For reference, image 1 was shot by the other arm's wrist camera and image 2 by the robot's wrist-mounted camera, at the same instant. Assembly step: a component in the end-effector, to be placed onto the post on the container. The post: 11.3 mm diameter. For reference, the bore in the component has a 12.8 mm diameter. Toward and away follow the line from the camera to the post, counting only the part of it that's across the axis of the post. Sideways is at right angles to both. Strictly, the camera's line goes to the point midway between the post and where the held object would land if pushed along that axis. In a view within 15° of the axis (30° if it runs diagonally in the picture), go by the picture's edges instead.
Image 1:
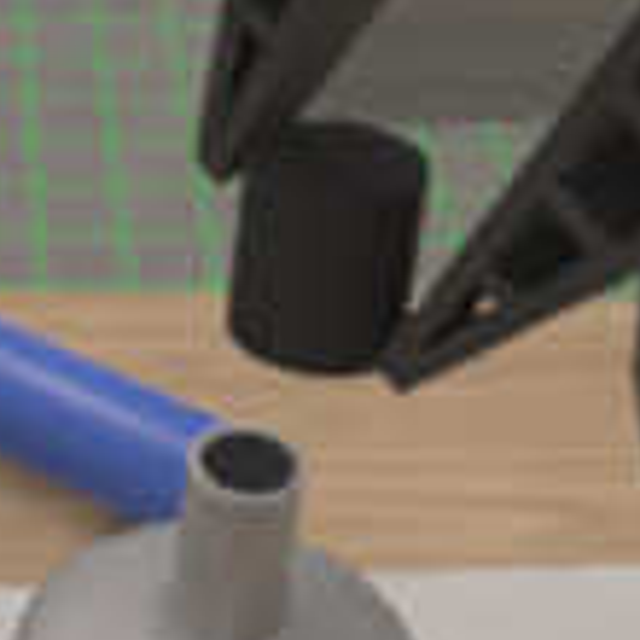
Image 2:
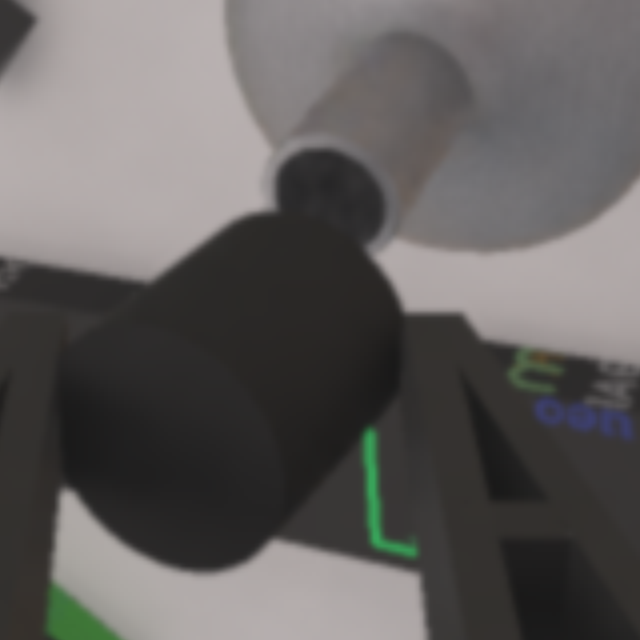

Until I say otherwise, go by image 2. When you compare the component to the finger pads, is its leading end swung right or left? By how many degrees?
Right, 29 deg
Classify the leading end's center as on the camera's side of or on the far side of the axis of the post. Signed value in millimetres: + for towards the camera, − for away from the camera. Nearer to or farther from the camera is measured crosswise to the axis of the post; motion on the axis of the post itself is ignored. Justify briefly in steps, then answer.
Image 2: leading end at (300, 321), post at (329, 200)
Image 1: leading end at (314, 334), post at (247, 462)
Let g be the gap along the axis, d the offset away from image 2's camera, and s the offset to the right in image 2
s ≈ 3.3 mm
In image 2 it looks 7.7 mm out along the axis: 0.61 g + 0.8 d - 0.02 s = 7.7
In image 1 it looks 12.1 mm out along the axis: 0.76 g - 0.29 d - 0.58 s = 12.1
Solving: g = 17.2 mm, d = -3.4 mm
Final answer: 3.4
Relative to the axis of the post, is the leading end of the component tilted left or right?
Right
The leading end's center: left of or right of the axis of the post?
Right
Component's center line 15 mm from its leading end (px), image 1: (334, 183)
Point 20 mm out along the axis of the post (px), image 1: (270, 292)
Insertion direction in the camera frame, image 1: [-0.10, 0.86, 0.51]
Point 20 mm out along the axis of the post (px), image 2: (221, 346)
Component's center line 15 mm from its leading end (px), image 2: (183, 428)
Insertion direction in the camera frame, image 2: [0.42, -0.47, 0.78]
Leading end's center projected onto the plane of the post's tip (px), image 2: (384, 196)
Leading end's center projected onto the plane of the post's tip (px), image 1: (292, 478)
